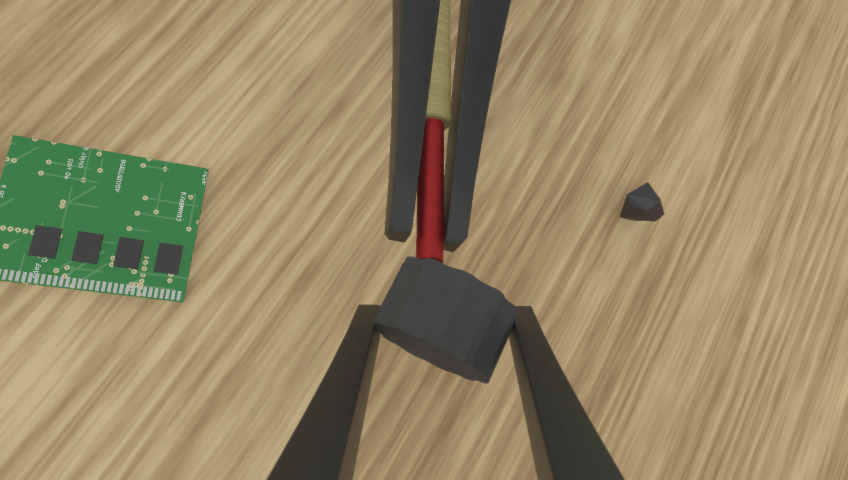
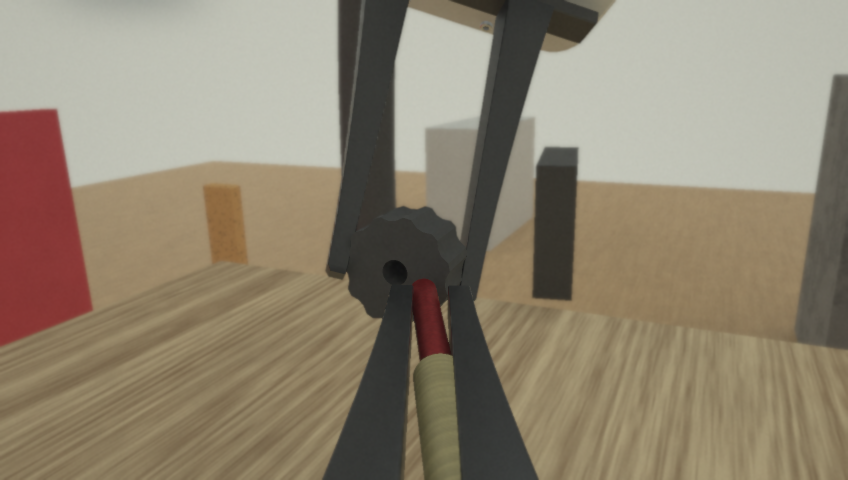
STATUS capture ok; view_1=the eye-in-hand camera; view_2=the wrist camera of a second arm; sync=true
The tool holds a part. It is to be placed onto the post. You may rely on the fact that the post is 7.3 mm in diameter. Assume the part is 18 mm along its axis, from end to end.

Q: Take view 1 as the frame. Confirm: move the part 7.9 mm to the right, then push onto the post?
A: No. That move goes the wrong way. Tilt the part's back end 25° to the right, pivoting on its leading end. Shift the part 7.9 mm to the left. Then push it straight on.
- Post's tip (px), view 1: (429, 261)
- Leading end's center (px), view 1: (459, 288)
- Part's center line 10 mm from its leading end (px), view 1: (443, 323)
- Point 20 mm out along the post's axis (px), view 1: (428, 337)
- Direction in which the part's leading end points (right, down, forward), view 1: [0.43, -0.85, 0.30]
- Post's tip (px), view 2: (423, 290)
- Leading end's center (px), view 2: (394, 272)
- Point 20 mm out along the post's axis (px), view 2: (417, 262)
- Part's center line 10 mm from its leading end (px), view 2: (407, 263)
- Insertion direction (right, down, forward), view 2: [0.08, 0.36, -0.93]
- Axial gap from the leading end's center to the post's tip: 7.3 mm
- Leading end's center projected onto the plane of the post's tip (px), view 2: (395, 283)
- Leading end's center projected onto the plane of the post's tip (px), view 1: (459, 261)
